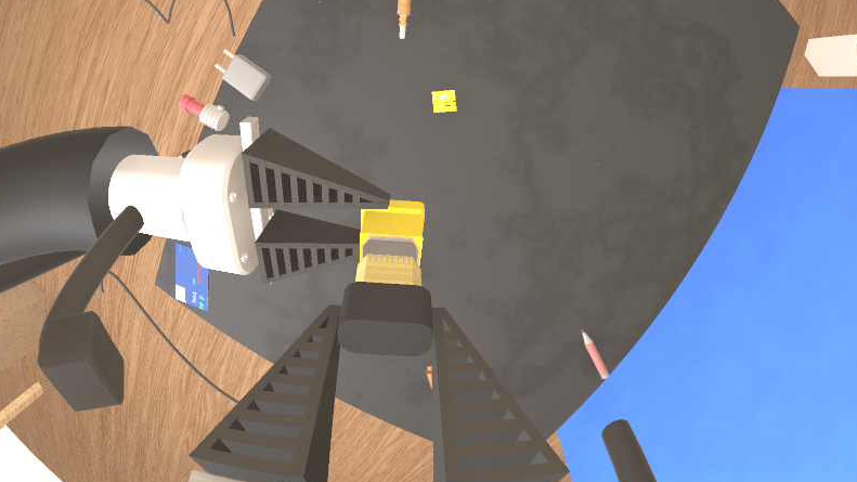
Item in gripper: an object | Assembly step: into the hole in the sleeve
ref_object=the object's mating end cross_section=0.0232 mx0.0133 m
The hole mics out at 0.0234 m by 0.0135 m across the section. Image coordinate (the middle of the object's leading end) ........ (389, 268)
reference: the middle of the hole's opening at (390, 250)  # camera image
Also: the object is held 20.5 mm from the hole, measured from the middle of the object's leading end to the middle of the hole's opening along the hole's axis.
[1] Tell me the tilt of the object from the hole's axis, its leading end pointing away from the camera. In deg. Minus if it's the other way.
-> 0
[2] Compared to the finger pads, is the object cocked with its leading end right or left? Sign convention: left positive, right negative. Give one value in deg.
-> 0
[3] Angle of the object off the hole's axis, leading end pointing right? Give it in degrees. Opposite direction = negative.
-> 0
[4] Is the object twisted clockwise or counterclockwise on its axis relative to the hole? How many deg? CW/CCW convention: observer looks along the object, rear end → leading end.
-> 0°
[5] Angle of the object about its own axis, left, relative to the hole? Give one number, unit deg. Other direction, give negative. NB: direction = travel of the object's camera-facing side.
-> 0
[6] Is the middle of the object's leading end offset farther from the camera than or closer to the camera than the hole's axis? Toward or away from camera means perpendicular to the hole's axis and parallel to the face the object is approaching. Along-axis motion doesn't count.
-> closer
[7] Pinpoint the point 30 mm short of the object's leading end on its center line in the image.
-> (385, 330)
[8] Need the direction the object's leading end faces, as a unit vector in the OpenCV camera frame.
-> [0.01, -0.52, 0.86]
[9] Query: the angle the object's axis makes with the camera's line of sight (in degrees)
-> 40°
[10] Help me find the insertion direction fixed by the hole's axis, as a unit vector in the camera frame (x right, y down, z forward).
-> [0.01, -0.52, 0.86]
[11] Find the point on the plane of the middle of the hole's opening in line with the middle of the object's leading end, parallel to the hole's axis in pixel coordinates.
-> (391, 236)
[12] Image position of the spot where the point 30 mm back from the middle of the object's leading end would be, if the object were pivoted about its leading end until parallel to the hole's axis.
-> (385, 330)
